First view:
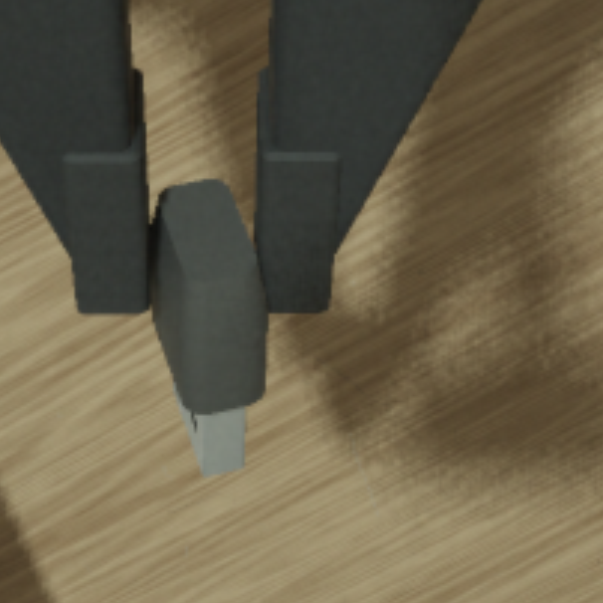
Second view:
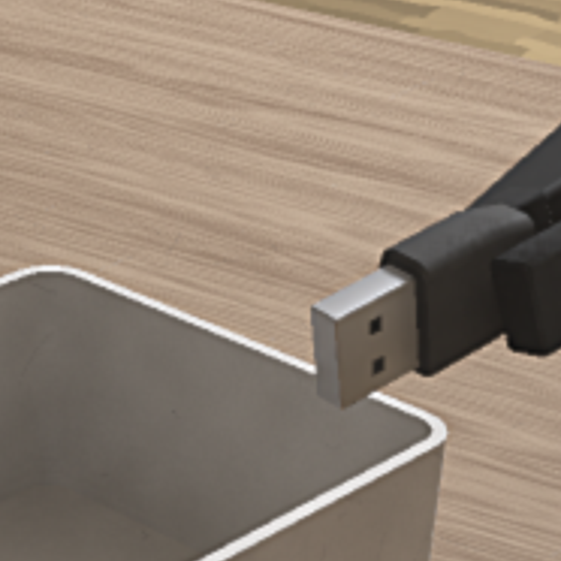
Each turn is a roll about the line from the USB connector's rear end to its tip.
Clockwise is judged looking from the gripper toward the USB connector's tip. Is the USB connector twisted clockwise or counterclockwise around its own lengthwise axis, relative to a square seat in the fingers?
counterclockwise
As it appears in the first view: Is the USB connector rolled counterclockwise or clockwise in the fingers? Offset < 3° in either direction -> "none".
counterclockwise
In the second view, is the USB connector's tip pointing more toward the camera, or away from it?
toward
